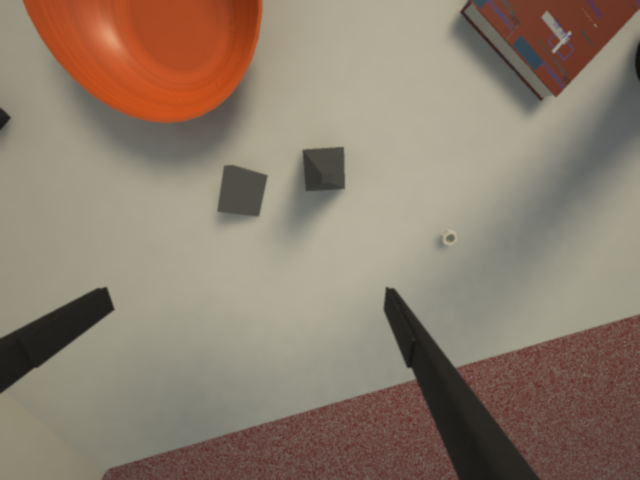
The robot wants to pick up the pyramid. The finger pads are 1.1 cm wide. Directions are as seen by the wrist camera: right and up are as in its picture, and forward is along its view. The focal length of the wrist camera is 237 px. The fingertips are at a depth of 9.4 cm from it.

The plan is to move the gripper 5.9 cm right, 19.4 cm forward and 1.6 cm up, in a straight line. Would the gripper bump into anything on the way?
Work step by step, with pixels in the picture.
Path of the gripper's tip: (247, 298) to (344, 245)
Height above the table: 19.6 cm to 0.7 cm
Nothing is in the way.
Answer: No.
